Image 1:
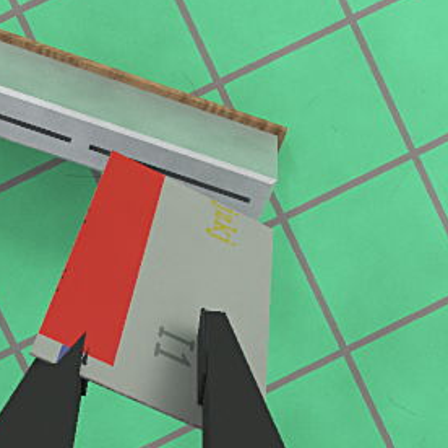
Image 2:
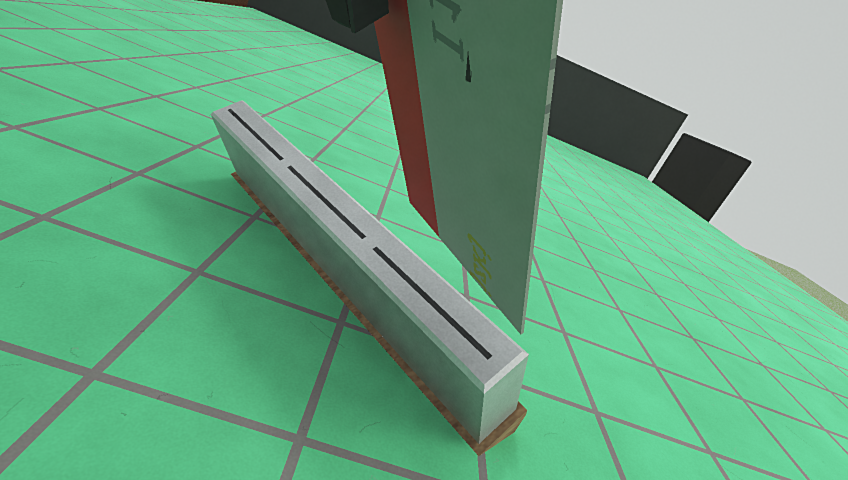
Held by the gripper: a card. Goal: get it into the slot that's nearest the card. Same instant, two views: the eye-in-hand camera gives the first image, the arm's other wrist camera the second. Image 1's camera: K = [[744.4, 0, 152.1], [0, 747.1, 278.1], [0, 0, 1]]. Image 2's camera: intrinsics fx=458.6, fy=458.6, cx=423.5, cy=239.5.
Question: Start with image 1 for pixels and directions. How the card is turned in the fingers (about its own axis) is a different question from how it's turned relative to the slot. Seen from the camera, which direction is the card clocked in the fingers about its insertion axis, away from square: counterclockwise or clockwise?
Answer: clockwise
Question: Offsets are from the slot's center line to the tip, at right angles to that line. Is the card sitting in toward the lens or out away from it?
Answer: in
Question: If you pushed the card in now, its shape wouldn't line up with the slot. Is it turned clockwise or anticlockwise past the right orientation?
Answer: It's turned clockwise past it.
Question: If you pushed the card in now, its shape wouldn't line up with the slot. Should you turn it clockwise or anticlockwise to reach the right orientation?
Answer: Turn it anticlockwise.
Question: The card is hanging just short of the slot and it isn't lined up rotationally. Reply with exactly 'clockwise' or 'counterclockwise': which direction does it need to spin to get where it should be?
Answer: counterclockwise
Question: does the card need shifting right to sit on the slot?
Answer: no
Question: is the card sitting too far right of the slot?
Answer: yes
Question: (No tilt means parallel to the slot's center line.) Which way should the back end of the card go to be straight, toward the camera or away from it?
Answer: Toward the camera, by 5°.
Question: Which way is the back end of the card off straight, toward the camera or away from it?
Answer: Away from the camera, by 5°.
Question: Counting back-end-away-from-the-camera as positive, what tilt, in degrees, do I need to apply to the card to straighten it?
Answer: -5 degrees
